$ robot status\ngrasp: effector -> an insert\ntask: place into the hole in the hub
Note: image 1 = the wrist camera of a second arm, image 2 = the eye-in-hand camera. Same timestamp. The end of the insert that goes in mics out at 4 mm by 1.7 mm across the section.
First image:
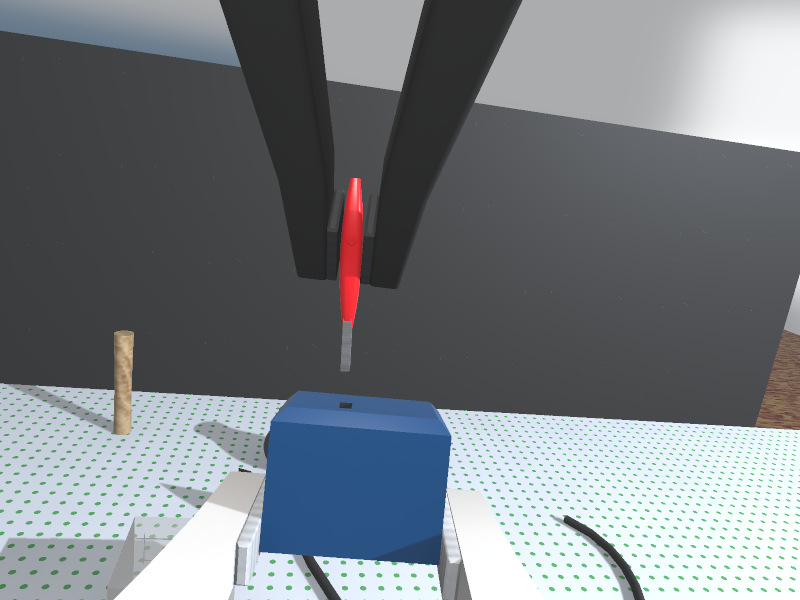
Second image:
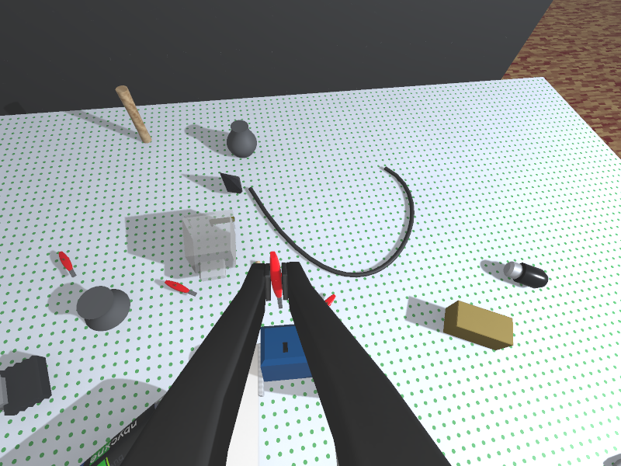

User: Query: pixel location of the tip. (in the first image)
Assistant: (345, 370)

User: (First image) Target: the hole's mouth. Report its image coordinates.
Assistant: (345, 405)

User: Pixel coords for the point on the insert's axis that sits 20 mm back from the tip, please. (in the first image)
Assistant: (350, 266)

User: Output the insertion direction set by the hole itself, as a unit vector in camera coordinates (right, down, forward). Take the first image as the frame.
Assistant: [-0.09, 1.00, 0.01]

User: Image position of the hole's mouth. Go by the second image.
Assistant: (285, 347)

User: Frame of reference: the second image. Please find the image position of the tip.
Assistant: (280, 304)

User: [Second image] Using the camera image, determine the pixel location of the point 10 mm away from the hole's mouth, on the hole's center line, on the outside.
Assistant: (284, 337)

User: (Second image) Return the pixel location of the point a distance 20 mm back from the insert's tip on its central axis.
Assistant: (276, 280)

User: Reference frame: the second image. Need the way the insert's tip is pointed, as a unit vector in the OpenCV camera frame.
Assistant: [0.01, 0.68, 0.73]

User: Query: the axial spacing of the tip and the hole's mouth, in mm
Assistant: 3.0 mm

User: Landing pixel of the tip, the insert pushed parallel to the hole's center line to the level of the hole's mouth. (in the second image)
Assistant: (280, 308)

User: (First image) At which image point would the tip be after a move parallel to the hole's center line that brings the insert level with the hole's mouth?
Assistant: (343, 385)

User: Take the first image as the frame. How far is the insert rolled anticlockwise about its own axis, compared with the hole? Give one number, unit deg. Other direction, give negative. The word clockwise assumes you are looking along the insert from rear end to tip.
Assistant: 0

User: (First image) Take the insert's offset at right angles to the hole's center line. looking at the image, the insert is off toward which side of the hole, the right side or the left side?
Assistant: the left side

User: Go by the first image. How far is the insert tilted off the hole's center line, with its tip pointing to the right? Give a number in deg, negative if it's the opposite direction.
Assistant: +2

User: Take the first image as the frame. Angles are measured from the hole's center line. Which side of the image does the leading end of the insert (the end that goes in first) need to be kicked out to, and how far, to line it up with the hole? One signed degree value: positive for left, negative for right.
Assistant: 2°

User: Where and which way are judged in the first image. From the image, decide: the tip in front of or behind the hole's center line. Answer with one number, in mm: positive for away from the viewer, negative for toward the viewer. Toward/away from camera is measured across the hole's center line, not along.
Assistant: +18.4

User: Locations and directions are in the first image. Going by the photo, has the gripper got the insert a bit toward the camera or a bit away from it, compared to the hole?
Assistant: A bit away from the camera, 18.4 mm.
